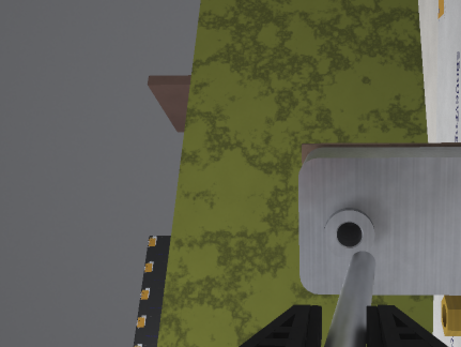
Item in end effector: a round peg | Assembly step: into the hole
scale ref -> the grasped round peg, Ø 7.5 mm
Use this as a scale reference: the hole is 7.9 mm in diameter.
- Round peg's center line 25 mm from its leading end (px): [357, 291]

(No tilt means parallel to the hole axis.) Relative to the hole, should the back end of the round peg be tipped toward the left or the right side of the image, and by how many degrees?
Toward the right side, 5 degrees

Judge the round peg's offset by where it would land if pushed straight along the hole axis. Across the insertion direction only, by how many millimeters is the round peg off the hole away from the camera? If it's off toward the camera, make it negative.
+5.2 mm

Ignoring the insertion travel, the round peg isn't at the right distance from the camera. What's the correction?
Bring it closer to the camera.
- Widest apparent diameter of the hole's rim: 25 px
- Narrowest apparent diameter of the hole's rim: 25 px
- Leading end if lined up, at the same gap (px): [349, 247]
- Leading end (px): [362, 263]
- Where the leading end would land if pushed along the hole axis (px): [361, 250]
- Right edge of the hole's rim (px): [362, 234]

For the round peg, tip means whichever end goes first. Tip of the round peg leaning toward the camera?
No

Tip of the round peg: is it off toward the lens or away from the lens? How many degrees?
Away from the lens, 4°
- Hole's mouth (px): [349, 235]
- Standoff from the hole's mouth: 12.6 mm
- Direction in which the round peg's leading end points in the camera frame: [0.13, -0.09, 0.99]

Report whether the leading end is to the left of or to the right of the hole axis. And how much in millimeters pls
3.3 mm right

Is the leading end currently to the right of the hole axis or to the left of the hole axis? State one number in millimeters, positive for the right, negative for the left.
+3.3
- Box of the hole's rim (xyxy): [336, 222, 362, 247]
